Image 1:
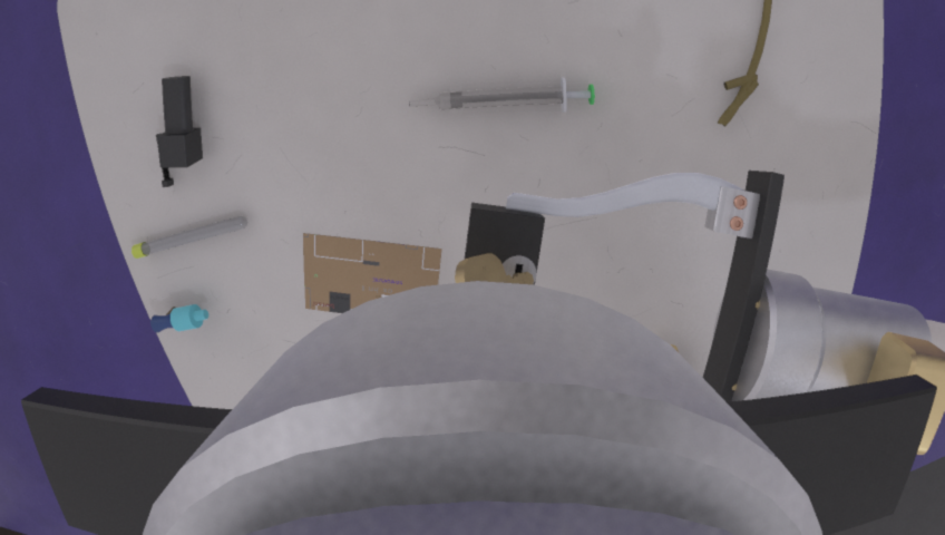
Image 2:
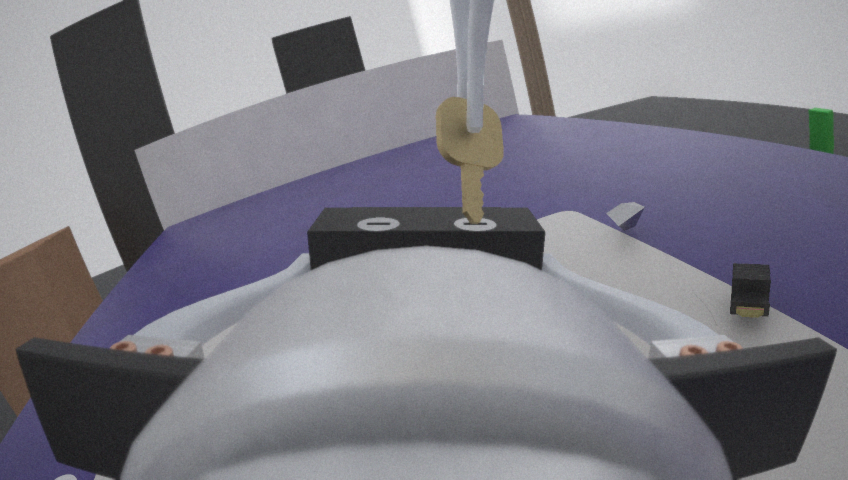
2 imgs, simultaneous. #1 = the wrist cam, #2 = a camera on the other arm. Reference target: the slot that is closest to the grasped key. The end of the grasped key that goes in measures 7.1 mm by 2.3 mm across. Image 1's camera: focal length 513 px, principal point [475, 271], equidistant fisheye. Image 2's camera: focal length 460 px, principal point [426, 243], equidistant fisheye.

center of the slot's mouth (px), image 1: [518, 274]
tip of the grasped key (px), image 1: [530, 278]
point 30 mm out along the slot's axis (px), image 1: [527, 297]
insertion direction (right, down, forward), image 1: [-0.01, -0.23, 0.97]
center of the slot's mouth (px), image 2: [475, 224]
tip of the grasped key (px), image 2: [475, 223]
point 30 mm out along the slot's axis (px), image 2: [478, 126]
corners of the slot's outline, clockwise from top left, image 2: [463, 222], [486, 222], [487, 225], [463, 225]
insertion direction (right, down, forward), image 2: [0.00, 0.94, 0.35]
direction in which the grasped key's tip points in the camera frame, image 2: [0.02, 0.98, -0.21]
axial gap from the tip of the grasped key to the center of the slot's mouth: 1.7 mm
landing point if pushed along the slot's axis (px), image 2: [474, 228]
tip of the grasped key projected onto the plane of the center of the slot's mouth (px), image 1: [529, 277]
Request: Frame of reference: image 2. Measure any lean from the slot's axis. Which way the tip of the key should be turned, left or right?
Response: It should be turned to the left.
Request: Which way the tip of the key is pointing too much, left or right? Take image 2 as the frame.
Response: It points too much to the right.
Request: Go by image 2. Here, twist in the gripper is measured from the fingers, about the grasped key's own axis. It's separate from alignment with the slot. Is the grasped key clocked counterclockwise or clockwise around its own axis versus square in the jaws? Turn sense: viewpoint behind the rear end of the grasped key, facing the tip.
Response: counterclockwise
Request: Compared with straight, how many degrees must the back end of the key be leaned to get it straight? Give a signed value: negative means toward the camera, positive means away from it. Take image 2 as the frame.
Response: -33°
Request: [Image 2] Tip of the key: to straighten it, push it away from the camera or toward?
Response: Away
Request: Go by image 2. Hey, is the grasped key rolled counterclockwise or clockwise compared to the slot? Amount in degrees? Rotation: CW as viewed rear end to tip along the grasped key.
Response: counterclockwise, 27 degrees
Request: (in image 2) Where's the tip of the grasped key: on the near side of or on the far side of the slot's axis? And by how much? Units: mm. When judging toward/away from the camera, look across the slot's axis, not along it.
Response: near side, 4.3 mm
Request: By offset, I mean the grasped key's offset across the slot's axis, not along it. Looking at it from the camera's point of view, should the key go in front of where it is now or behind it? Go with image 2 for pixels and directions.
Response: behind
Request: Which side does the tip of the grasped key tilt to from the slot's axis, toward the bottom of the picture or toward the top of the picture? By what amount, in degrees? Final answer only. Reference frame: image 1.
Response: down, 3 degrees
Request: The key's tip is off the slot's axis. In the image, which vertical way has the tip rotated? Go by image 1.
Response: Down
